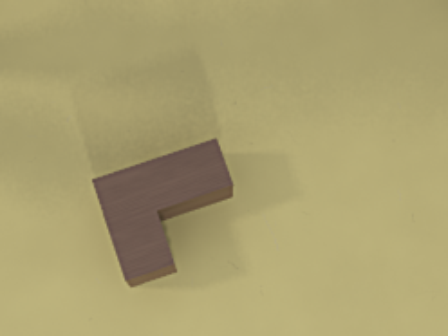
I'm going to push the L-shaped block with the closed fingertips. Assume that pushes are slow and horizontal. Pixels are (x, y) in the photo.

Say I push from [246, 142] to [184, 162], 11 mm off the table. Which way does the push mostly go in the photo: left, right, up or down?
left

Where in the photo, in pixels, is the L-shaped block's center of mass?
[158, 207]

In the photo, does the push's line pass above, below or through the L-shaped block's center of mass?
Above it

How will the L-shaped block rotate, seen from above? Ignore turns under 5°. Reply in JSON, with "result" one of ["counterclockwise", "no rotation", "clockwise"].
{"result": "counterclockwise"}
